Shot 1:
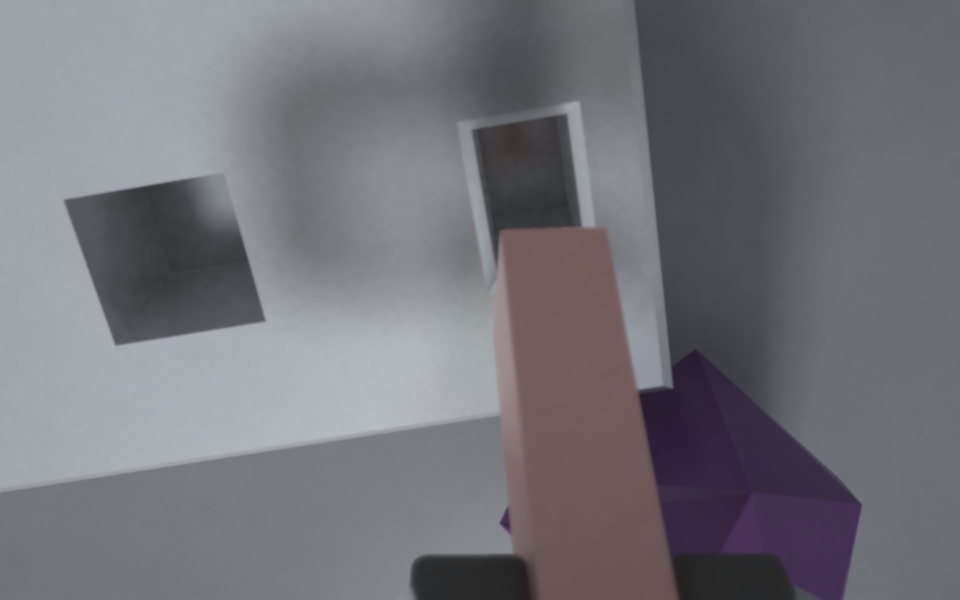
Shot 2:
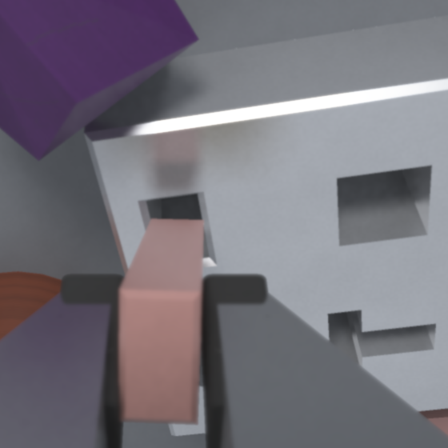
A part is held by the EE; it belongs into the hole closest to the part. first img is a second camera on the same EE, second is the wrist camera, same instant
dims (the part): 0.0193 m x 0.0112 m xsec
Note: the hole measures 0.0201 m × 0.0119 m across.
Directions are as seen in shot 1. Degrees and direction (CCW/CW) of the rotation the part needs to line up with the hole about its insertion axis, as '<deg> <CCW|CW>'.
10 CCW
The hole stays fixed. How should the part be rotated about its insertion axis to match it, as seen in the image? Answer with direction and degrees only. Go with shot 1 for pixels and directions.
counterclockwise 10 degrees
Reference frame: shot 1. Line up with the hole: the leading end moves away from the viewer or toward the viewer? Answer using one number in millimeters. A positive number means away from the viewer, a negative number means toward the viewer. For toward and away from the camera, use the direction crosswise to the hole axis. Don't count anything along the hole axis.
-4.5
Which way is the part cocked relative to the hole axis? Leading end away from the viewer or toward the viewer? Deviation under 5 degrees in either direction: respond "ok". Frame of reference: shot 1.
Toward
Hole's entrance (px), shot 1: (531, 202)
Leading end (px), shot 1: (544, 278)
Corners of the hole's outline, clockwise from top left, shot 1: (471, 132), (568, 116), (588, 267), (497, 282)
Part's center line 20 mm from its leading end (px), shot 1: (566, 434)
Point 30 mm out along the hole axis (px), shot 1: (551, 294)
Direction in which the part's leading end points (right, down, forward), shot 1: [-0.07, -0.80, 0.59]
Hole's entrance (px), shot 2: (178, 234)
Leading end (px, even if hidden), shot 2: (176, 262)
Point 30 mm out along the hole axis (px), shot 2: (180, 331)
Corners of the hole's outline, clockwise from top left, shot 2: (145, 205), (197, 197), (209, 261), (161, 268)
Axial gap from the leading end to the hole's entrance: 14.5 mm
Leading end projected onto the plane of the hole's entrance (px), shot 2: (176, 219)
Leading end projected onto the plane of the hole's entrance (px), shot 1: (536, 236)
